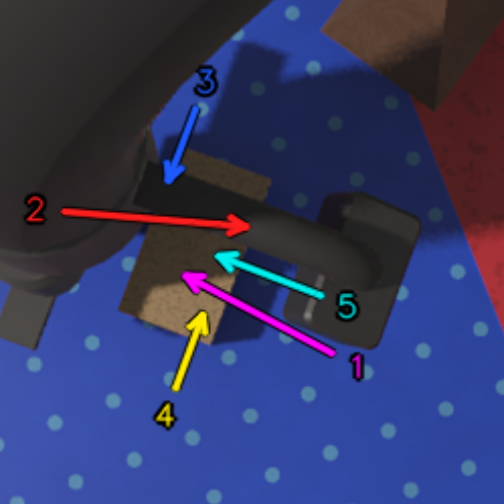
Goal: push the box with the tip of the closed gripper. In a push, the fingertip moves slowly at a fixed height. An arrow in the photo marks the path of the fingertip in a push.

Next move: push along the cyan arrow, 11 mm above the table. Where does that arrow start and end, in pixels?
From (320, 295) to (218, 255)

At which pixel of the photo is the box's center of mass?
(195, 246)

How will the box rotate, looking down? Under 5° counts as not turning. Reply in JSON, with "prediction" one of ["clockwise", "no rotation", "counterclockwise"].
{"prediction": "no rotation"}
